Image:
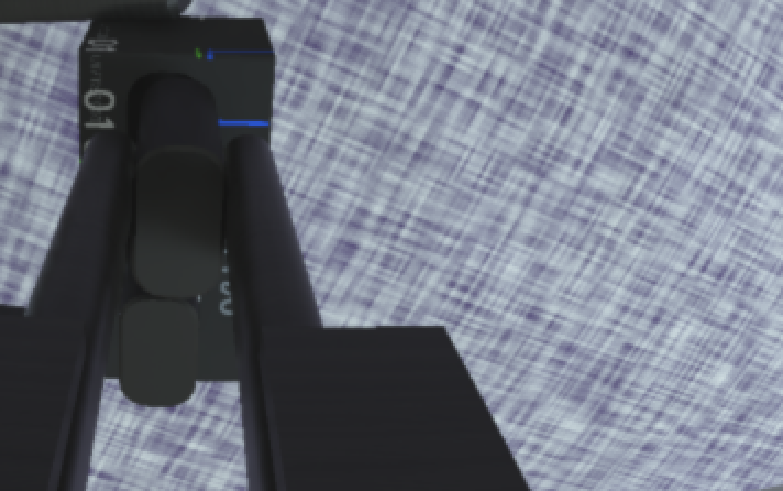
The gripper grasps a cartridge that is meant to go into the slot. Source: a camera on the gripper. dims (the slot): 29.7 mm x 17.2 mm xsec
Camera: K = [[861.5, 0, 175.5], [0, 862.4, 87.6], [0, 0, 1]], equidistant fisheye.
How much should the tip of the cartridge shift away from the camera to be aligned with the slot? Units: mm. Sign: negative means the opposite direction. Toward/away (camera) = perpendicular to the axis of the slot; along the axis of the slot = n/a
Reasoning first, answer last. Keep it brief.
Tip at (177, 141), slot at (165, 137)
Gap along the axis ≈ 4.7 mm
Pushed straight in, it lands at (177, 133)
Its miss has a component of 4.6 px towards the camera
Scale that way ≈ 4.28 px/mm
Offset = 4.6 / 4.28 = 1.1 mm
=> 1.1
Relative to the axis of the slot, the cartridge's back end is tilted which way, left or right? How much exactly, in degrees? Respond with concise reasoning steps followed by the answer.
Tip at (177, 141)
30 mm back along its center line: (178, 197)
If it were straight, that would be at (174, 204)
The difference has a component of 3.1 px right
At about 5.57 px/mm, that's 3.1 / 5.57 = 0.6 mm
Its back end leans asin(0.6 / 30) = 1° that way, so its tip points left
=> Right, 1°
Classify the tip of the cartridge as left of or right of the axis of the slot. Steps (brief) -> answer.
Tip at (177, 141), slot at (165, 137)
Gap along the axis ≈ 4.7 mm
Pushed straight in, it lands at (177, 133)
Its miss has a component of 11.4 px right
Scale that way ≈ 4.61 px/mm
Offset = 11.4 / 4.61 = 2.5 mm
=> Right
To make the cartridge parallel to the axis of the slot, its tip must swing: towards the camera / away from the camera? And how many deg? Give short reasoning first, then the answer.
If it were straight, the cartridge would be seen about 22° from end-on
It's seen about 19° from end-on
Its back end leans 22 - 19 = 3° towards the camera, so its tip points away from the camera
=> Towards, 3°
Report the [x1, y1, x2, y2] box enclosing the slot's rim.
[126, 72, 206, 198]
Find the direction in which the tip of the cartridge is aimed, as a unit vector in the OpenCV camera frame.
[0.00, -0.27, 0.96]
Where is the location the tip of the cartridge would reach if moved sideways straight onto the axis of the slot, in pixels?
(165, 145)
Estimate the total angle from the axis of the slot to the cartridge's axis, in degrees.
3°
